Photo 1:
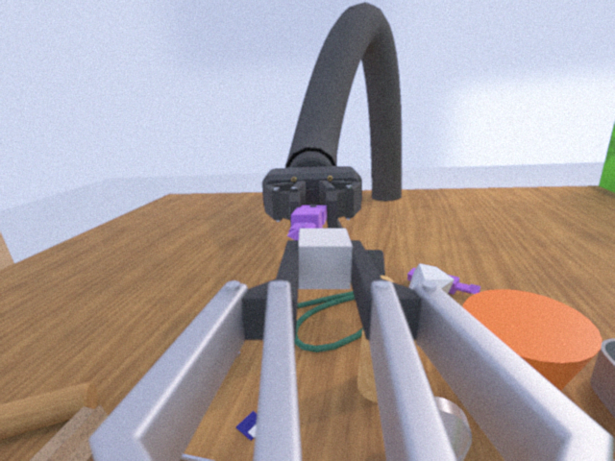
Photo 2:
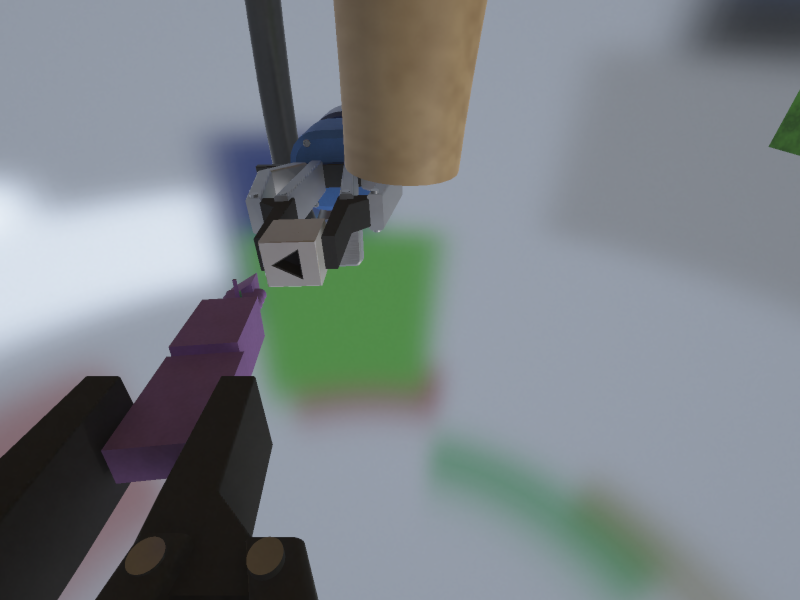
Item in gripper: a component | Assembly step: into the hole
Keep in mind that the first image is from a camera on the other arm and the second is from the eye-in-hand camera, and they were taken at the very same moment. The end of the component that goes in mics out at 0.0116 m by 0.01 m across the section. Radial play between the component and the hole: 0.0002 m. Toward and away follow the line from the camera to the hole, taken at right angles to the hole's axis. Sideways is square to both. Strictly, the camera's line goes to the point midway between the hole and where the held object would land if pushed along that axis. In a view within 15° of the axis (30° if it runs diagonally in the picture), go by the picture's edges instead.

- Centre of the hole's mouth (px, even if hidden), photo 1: [322, 247]
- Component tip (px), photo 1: [298, 236]
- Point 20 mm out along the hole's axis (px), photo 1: [321, 234]
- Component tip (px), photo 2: [250, 286]
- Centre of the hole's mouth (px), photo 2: [290, 265]
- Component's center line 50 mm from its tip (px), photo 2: [211, 363]
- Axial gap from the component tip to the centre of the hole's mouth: 14.5 mm
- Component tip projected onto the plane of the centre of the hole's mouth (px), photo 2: [261, 268]
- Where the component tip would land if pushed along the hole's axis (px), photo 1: [298, 245]

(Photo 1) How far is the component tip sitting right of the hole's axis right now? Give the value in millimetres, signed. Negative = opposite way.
-12.2

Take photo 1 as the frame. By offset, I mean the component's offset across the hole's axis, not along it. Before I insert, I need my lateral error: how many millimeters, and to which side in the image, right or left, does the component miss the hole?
12.2 mm, left

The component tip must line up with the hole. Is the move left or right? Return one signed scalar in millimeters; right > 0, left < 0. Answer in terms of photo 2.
9.3

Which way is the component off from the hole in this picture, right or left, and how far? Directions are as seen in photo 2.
Left, 9.3 mm

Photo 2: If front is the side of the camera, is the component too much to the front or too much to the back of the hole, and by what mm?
Too much to the back, 8.0 mm.

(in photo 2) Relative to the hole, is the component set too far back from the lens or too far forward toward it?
Too far back from the lens, 8.0 mm.
